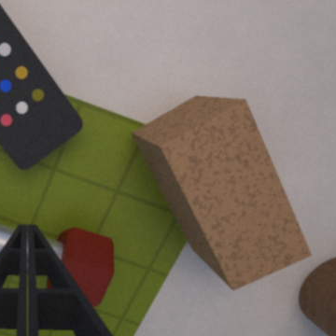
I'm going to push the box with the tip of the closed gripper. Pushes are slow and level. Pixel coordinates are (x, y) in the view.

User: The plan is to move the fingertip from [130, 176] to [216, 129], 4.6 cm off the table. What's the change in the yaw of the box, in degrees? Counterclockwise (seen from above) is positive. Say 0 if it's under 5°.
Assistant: -30
